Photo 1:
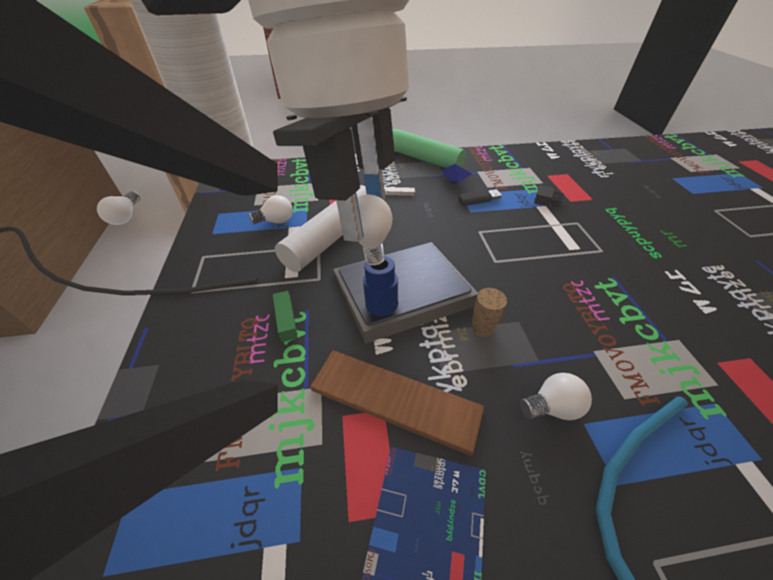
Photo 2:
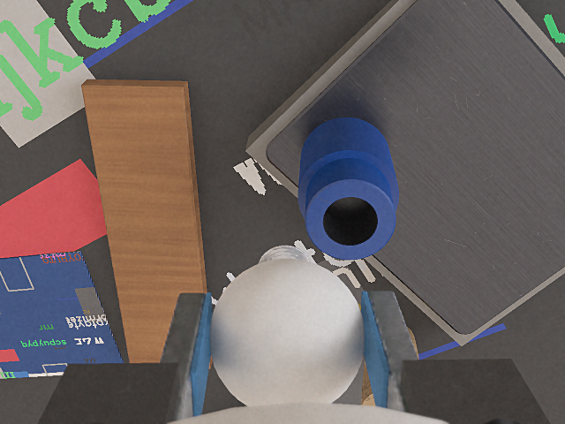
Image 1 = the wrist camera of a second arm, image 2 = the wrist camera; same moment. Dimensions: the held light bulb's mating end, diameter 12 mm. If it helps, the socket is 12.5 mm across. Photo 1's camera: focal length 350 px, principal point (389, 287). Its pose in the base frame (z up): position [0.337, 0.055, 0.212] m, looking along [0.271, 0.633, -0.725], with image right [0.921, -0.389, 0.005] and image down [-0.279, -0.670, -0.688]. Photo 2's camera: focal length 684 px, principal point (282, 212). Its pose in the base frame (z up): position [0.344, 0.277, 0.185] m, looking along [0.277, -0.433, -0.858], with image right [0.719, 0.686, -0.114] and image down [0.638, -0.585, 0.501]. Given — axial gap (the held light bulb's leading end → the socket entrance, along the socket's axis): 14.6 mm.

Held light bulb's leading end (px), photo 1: (375, 260)
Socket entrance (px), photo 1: (379, 264)
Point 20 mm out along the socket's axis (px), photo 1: (377, 239)
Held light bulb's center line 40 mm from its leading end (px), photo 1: (365, 198)
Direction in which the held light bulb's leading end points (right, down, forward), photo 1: [0.11, 0.81, 0.58]
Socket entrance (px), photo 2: (350, 221)
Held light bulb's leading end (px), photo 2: (284, 269)
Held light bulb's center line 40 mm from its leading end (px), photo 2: (288, 376)
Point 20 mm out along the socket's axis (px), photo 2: (353, 267)
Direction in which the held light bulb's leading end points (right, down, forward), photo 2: [-0.01, -0.34, 0.94]
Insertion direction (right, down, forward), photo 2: [0.05, -0.45, 0.89]
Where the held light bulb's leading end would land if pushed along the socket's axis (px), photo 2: (287, 236)
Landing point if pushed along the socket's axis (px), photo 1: (376, 278)
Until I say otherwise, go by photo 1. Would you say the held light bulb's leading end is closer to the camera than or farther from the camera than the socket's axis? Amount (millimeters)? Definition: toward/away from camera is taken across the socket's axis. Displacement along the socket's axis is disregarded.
Closer, 14.7 mm
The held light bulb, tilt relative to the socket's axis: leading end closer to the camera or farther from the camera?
Closer
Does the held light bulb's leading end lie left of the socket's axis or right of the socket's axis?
Left
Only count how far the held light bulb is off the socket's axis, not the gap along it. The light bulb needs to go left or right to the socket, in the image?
Right
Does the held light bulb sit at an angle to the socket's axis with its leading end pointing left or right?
Right
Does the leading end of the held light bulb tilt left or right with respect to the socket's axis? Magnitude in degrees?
Right, 4°
